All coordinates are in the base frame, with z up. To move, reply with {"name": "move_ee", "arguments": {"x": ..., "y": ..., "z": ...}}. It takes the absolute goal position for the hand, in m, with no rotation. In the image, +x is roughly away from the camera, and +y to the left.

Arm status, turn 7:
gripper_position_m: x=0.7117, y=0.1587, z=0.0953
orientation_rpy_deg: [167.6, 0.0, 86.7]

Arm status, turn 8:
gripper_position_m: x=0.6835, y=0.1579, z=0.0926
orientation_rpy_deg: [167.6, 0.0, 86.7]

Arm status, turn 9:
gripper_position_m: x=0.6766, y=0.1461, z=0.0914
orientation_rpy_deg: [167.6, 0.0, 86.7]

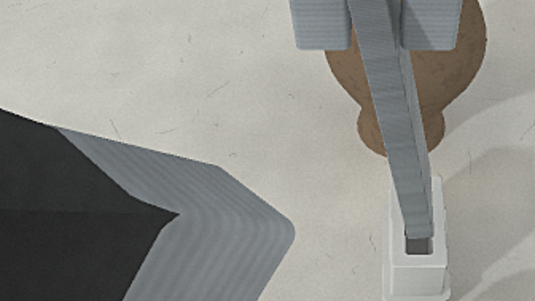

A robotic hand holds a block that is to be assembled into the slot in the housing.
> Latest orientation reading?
[167.6, 0.0, 86.7]
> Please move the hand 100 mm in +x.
{"name": "move_ee", "arguments": {"x": 0.7766, "y": 0.1461, "z": 0.0914}}
